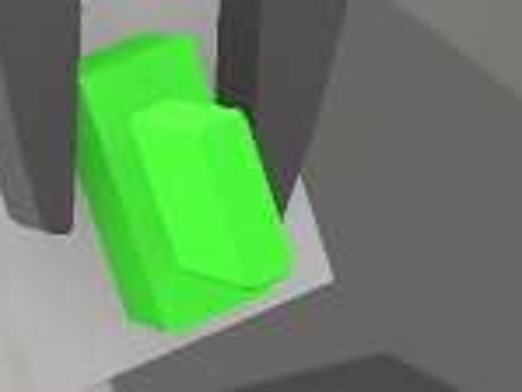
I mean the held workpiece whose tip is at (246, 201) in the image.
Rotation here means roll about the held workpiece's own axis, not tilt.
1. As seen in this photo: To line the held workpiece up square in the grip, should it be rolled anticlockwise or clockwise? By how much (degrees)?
clockwise, 22 deg
